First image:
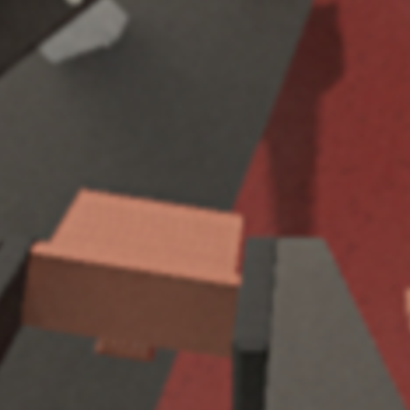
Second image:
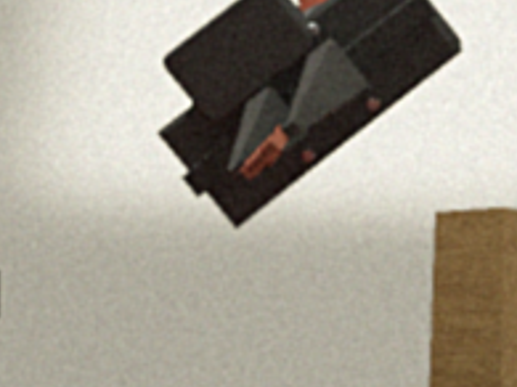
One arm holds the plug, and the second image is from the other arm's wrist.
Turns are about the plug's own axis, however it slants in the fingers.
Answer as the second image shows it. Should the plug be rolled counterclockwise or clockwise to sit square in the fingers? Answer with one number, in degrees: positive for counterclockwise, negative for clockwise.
-9

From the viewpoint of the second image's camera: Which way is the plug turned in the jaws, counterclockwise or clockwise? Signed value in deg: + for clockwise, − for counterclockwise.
-9

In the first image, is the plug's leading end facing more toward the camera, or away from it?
Away

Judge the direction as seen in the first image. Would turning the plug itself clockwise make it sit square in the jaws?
No

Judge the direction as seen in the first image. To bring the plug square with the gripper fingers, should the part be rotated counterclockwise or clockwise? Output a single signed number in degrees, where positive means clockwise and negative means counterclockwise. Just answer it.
-9
